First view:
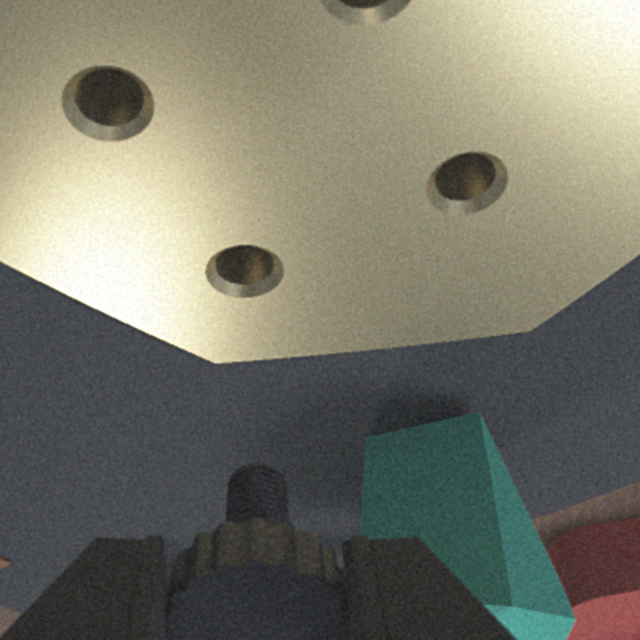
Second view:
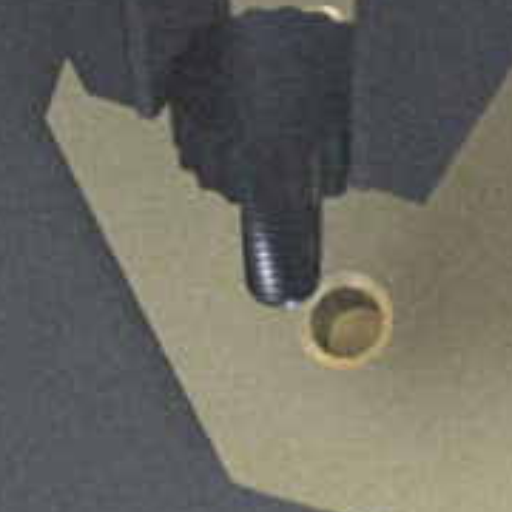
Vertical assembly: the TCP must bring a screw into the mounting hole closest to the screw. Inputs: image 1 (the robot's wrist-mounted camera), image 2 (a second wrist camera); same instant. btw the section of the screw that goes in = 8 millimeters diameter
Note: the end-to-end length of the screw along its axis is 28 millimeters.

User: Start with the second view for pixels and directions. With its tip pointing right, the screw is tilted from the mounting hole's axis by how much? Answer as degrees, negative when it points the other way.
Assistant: -9
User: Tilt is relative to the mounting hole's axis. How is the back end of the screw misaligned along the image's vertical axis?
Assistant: Tilted up
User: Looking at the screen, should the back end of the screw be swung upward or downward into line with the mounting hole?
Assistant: downward
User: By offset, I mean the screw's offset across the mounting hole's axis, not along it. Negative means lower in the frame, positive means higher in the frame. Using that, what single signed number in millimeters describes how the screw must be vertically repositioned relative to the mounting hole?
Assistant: +3 mm
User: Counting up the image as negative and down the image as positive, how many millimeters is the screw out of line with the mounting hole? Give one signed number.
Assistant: +3 mm
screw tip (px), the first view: (257, 486)
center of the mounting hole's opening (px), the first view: (244, 272)
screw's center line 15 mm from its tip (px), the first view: (257, 556)
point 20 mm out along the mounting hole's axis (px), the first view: (246, 377)
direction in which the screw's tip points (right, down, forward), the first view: [0.00, -0.21, 0.98]
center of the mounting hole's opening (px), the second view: (344, 319)
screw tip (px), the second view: (283, 280)
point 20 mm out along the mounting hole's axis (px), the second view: (314, 283)
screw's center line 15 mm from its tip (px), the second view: (280, 175)
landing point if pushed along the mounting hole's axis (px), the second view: (342, 345)
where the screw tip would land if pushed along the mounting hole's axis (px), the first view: (251, 285)
